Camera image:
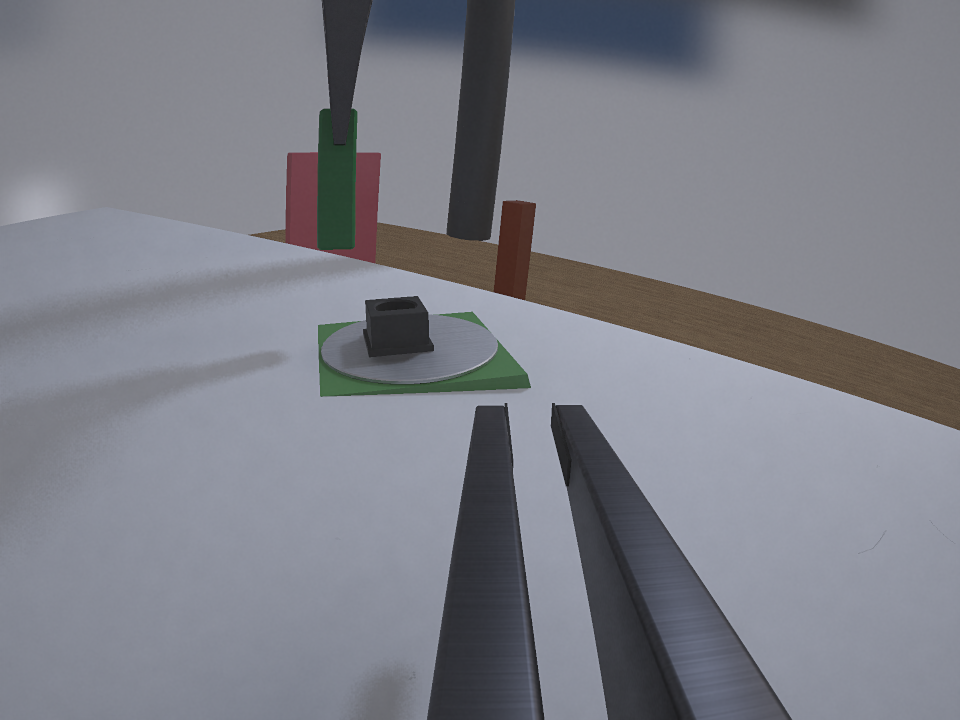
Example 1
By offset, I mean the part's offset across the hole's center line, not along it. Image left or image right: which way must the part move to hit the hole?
Image right
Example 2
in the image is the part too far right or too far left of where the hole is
too far left
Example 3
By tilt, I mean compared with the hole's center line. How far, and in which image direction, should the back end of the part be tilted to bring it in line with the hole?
2° to the left
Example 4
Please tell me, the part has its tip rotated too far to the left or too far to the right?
Too far to the left.
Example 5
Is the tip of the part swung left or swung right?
It's swung left.
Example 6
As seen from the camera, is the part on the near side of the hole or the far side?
far
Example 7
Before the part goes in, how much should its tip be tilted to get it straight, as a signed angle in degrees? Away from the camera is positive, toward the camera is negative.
+9°
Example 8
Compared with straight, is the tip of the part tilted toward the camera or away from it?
The tip is tilted 9° toward the camera.
